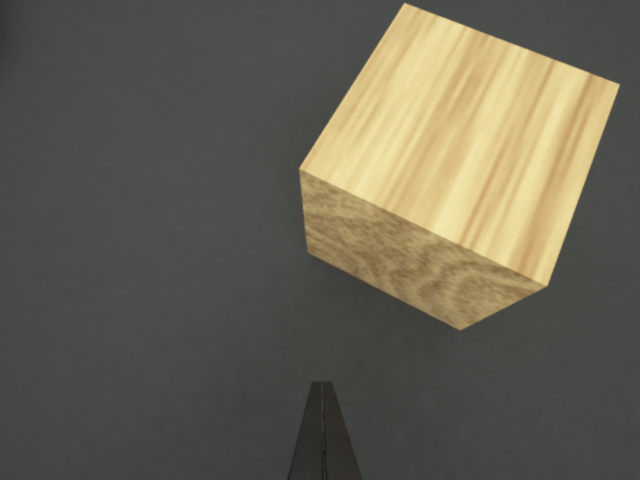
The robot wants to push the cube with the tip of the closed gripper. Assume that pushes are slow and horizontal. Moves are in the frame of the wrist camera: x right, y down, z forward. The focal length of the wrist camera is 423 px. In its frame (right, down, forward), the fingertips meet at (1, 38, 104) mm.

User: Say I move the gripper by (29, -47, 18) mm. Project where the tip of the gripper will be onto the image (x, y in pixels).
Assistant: (421, 206)

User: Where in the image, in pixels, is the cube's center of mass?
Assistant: (435, 183)

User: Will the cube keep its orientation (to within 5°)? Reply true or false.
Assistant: true
